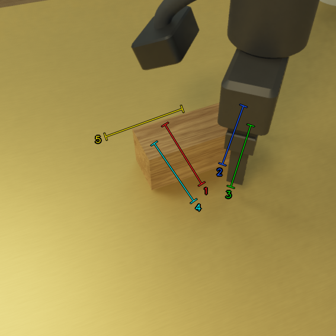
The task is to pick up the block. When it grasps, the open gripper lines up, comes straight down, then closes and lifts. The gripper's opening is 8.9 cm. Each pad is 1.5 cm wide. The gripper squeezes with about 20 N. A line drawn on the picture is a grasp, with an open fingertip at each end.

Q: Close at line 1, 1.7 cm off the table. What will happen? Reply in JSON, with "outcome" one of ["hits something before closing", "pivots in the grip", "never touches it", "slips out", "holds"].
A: {"outcome": "holds"}
